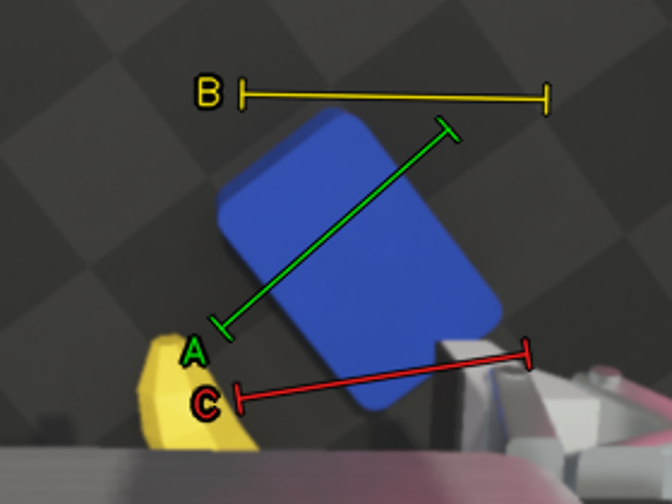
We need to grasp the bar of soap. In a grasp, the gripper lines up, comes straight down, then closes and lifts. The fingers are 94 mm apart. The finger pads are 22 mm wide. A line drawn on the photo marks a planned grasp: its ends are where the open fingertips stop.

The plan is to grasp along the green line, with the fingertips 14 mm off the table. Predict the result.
It's held firmly, and lifts cleanly.
